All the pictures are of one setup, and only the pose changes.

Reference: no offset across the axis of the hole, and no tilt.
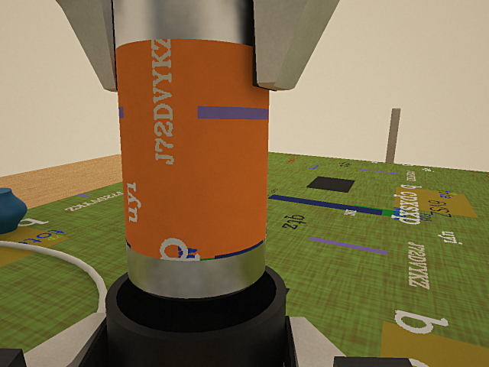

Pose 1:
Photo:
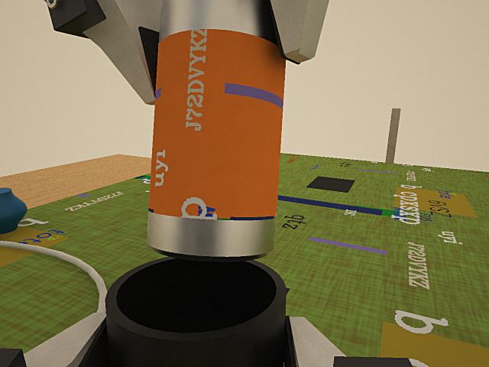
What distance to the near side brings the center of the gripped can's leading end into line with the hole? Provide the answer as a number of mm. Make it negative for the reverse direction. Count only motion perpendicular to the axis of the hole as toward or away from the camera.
7.5
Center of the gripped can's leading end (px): [211, 248]

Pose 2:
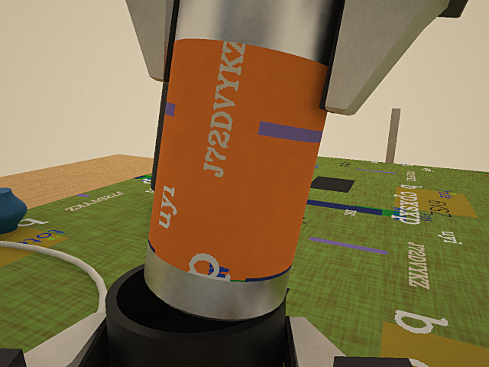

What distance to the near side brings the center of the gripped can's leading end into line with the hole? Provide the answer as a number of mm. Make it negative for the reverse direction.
-6.1
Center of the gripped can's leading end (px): [215, 281]

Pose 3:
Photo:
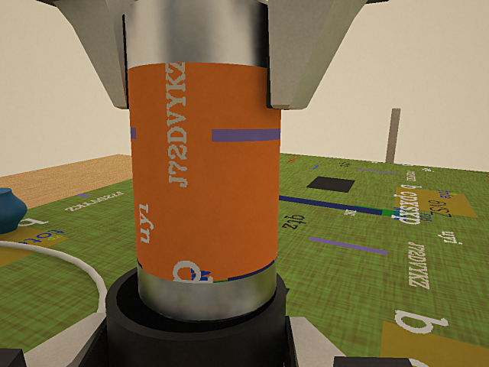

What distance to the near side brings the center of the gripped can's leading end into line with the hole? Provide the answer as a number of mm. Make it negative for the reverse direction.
-2.0
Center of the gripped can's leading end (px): [208, 287]
